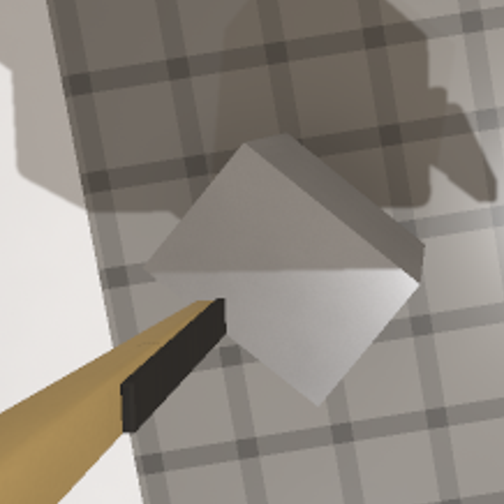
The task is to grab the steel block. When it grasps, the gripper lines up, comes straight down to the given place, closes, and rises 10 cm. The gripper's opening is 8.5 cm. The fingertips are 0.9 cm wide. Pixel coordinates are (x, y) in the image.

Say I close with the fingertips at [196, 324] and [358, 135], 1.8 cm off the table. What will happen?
It's held firmly, and lifts cleanly.
